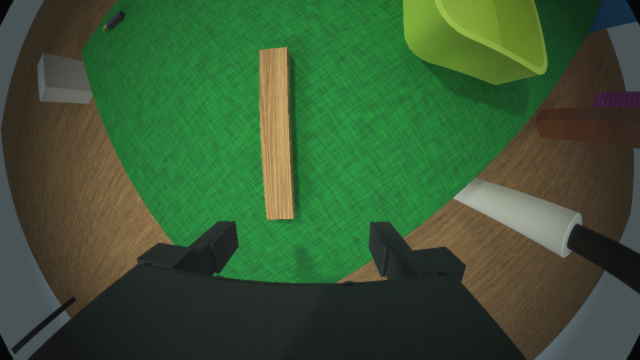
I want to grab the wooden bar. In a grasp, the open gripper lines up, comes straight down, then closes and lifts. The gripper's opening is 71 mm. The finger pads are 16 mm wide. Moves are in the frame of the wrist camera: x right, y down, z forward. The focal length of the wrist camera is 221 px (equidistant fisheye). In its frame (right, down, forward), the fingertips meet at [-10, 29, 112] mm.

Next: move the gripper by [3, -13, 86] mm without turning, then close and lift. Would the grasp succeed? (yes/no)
no

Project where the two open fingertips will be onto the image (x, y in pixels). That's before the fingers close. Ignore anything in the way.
[273, 198] and [351, 197]

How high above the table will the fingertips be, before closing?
10 mm
